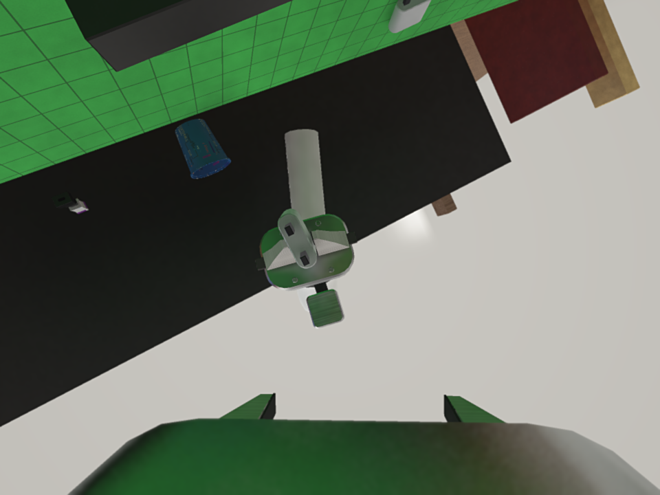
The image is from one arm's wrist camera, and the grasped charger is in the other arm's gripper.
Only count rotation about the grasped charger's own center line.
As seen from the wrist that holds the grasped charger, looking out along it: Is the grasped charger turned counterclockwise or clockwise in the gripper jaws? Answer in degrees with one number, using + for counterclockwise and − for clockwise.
-11
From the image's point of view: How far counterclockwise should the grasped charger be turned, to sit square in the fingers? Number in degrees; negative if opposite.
-11
